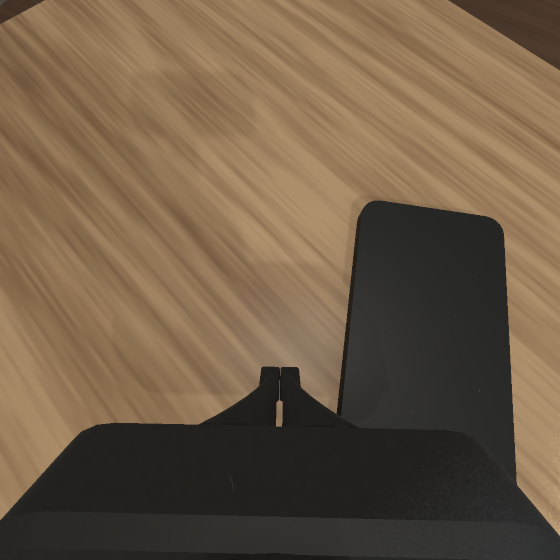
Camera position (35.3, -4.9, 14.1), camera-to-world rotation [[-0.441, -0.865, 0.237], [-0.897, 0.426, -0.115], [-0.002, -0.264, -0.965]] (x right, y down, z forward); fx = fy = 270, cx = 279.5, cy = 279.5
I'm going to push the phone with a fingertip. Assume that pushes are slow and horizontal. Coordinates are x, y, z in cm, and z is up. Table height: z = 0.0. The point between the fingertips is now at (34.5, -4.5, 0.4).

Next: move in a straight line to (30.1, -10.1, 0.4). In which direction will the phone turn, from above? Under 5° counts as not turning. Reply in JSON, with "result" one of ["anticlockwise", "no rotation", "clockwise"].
{"result": "anticlockwise"}
